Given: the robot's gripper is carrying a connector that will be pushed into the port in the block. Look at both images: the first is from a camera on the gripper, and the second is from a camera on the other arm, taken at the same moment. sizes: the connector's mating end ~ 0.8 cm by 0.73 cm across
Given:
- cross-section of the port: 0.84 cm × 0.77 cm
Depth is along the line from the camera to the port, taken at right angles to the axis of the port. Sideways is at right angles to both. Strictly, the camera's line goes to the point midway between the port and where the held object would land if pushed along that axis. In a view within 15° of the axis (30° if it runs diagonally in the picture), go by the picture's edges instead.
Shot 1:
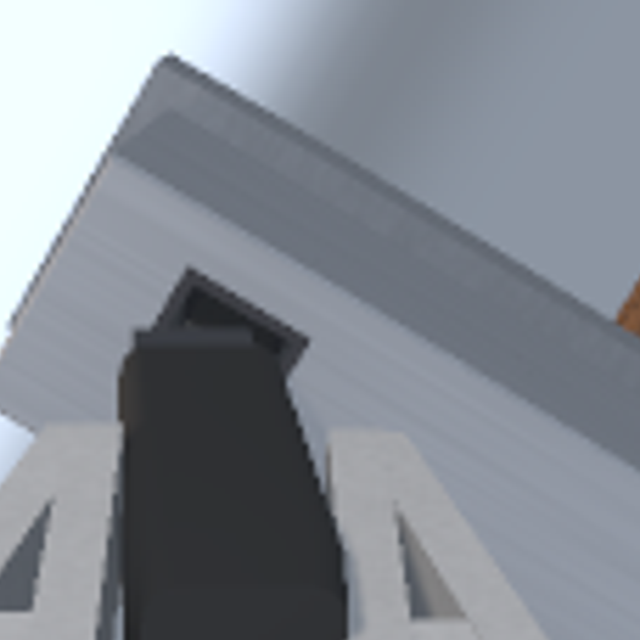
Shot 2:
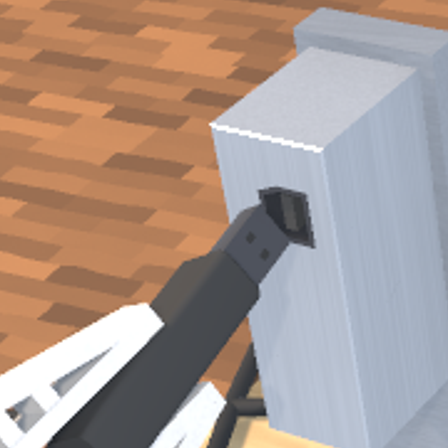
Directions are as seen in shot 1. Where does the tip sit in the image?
(190, 378)
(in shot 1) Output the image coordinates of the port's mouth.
(216, 357)
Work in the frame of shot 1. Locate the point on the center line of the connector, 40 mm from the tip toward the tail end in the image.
(226, 594)
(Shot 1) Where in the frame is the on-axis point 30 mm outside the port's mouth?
(152, 483)
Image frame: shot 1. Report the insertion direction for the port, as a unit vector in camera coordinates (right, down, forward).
[0.11, -0.29, 0.95]
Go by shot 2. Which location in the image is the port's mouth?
(286, 215)
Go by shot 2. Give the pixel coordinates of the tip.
(260, 227)
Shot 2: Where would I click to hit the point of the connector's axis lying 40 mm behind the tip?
(126, 404)
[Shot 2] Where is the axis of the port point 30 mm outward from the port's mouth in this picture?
(170, 314)
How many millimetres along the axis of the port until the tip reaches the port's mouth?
5.7 mm
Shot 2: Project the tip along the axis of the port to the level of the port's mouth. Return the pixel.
(281, 209)
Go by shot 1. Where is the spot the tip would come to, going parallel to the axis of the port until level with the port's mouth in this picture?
(201, 358)
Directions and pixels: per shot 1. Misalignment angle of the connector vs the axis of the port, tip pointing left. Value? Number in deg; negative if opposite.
+9.6
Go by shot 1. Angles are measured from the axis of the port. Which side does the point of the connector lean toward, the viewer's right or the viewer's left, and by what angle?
The viewer's left, 9.6°
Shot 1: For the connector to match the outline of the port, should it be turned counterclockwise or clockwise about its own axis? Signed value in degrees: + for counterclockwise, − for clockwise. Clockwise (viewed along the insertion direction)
-28.8
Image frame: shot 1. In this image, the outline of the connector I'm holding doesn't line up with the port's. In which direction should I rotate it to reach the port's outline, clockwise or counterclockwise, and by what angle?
Clockwise, 28.8°.
